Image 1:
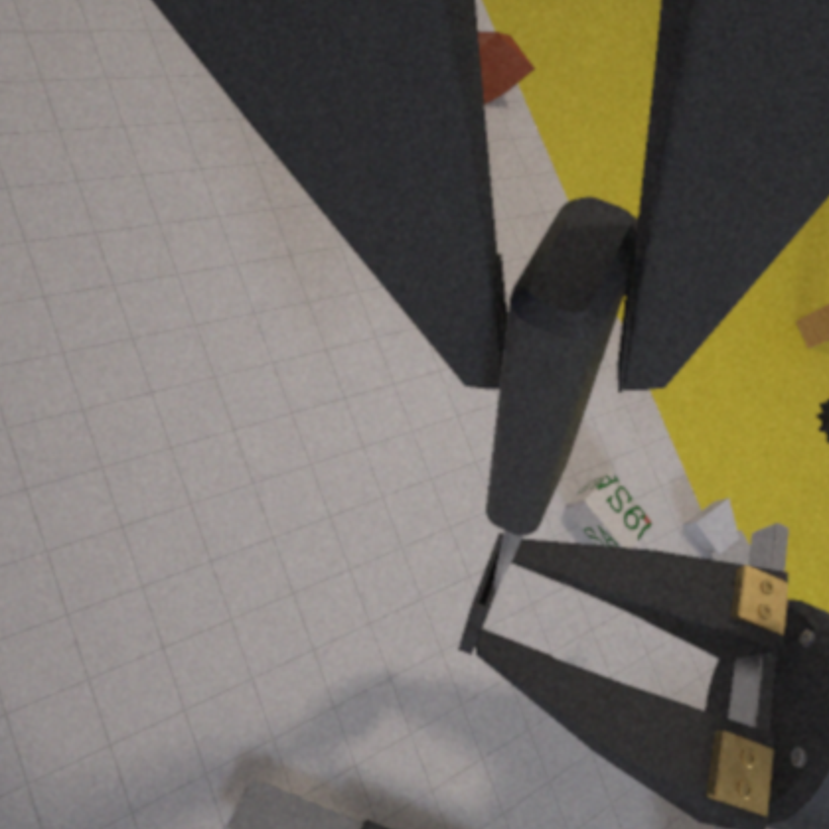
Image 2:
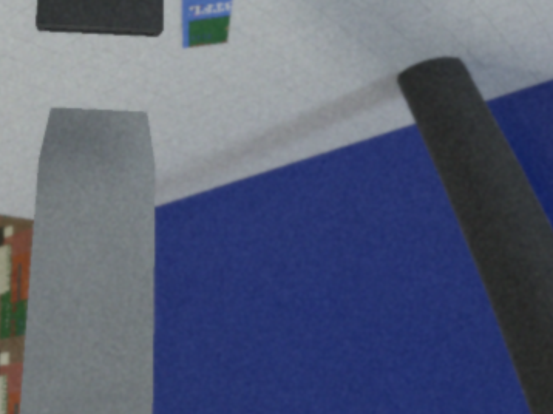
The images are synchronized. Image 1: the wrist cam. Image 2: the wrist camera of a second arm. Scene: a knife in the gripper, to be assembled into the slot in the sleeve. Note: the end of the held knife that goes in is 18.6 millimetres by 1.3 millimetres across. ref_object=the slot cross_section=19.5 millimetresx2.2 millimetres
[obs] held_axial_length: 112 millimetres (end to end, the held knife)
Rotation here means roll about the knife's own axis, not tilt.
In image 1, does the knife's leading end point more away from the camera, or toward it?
Away

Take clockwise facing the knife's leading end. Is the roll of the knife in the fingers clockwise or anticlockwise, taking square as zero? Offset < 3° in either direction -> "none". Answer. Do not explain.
Anticlockwise

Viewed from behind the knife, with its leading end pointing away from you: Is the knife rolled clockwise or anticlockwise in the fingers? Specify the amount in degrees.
Clockwise, 21°
